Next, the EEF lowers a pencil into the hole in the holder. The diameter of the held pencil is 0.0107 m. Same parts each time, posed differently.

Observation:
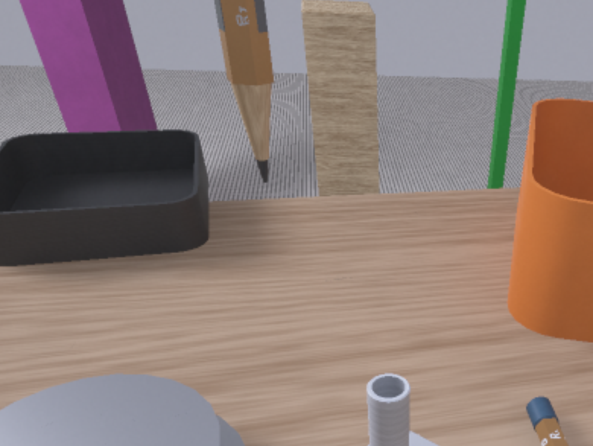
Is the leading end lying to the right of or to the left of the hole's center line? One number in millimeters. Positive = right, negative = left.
-30.0

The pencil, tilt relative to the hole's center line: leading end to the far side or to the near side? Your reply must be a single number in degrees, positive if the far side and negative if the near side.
-2
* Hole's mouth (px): (388, 386)

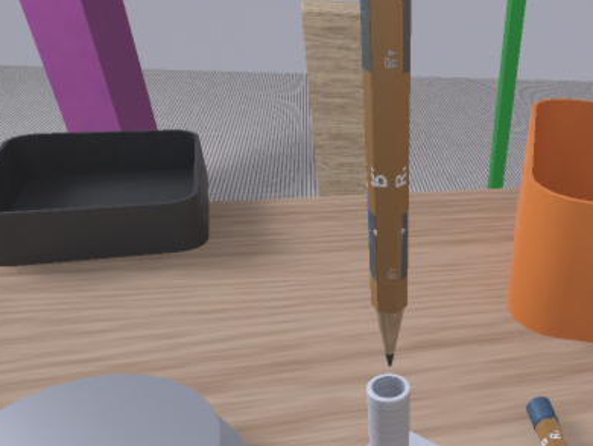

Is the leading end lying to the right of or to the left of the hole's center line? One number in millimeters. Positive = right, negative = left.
0.5

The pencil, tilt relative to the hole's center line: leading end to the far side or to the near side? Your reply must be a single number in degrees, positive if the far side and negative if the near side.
0
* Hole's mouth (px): (388, 386)

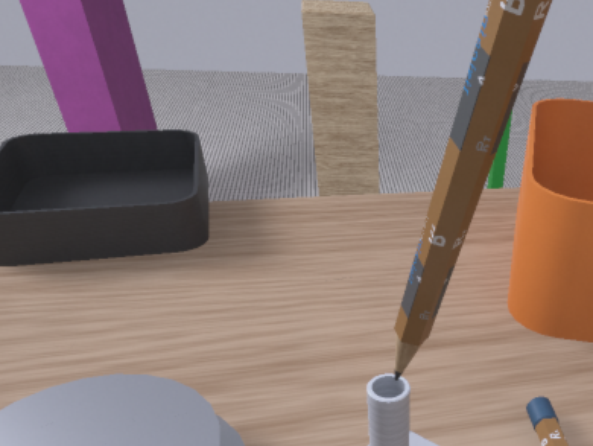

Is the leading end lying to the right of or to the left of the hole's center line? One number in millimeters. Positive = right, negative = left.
2.5

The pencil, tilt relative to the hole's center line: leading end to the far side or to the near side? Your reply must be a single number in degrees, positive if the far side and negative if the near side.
12
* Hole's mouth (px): (388, 386)

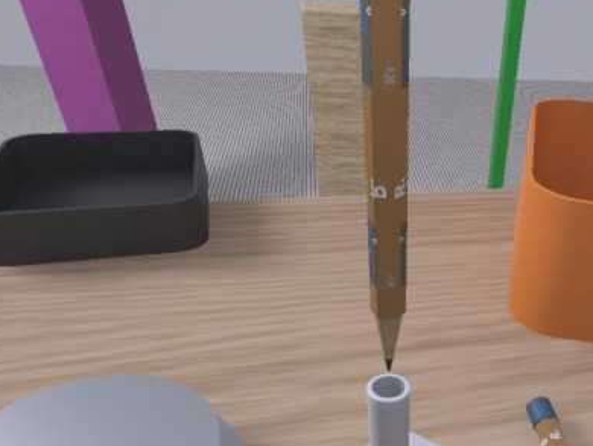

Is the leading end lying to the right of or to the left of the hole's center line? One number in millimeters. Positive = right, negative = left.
0.2

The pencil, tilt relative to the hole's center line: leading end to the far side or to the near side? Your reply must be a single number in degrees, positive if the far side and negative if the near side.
0
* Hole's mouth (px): (388, 386)

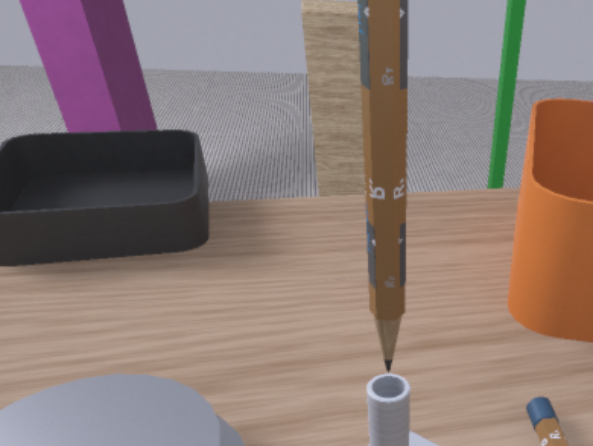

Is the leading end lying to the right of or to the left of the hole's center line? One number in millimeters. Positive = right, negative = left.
0.0

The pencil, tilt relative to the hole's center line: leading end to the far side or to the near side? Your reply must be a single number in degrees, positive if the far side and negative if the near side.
0
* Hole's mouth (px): (388, 386)

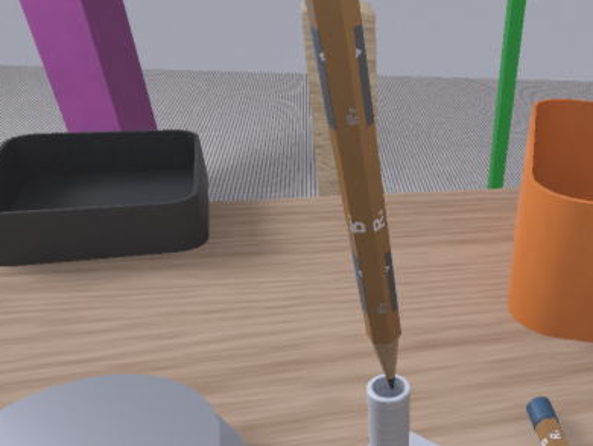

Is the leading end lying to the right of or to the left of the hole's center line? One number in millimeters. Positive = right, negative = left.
1.3

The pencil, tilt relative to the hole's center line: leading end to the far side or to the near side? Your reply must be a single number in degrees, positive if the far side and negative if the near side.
3
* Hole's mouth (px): (388, 386)

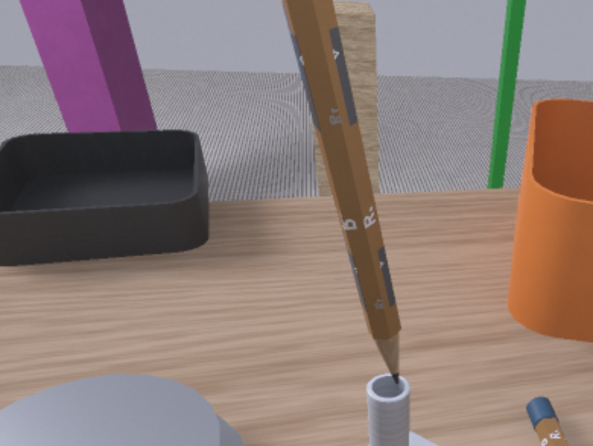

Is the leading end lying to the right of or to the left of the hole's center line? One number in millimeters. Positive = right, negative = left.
3.0

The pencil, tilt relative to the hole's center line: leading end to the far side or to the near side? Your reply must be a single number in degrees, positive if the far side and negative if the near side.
2
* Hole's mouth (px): (388, 386)

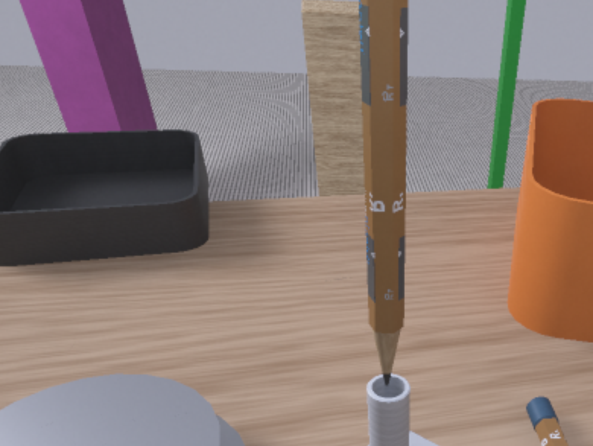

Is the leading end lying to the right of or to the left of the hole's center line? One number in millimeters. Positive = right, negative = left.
-0.6

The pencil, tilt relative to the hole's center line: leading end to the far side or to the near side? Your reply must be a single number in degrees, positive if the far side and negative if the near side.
-3
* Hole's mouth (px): (388, 386)
